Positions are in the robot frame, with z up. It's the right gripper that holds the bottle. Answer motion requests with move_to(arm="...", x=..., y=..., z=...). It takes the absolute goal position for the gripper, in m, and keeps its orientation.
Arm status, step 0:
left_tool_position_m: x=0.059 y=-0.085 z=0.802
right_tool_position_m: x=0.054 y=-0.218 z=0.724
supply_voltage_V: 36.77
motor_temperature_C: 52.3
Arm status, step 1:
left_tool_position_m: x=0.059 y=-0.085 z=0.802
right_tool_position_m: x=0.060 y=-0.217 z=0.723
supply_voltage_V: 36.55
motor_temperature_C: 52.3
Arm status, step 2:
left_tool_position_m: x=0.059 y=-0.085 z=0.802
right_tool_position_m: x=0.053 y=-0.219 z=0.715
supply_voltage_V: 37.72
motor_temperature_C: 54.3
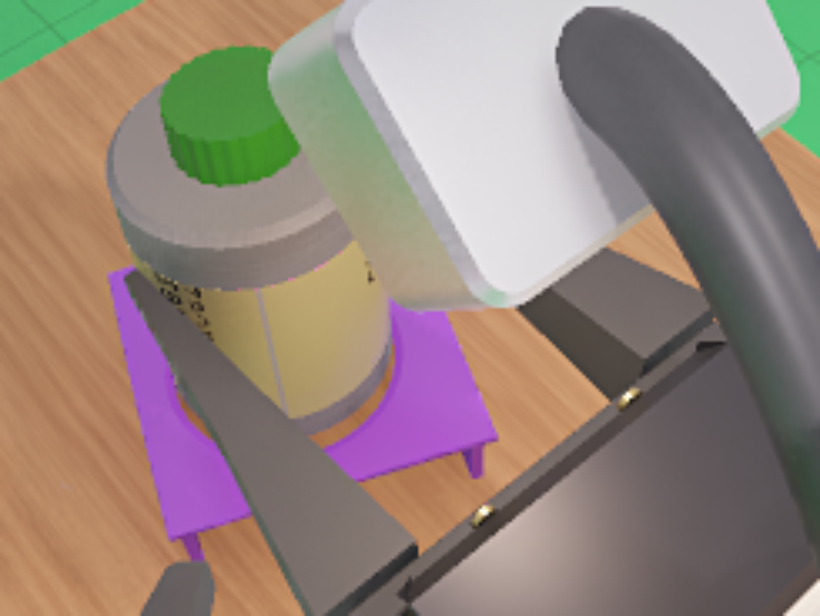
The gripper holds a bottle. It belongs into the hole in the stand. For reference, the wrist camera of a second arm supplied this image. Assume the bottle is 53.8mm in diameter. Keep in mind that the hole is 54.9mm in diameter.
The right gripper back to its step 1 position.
move_to(arm="right", x=0.060, y=-0.217, z=0.723)
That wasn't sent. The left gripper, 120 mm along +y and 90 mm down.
move_to(arm="left", x=0.059, y=0.035, z=0.712)
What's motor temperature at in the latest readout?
54.3 C
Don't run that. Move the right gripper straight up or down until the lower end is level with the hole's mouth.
move_to(arm="right", x=0.053, y=-0.219, z=0.712)
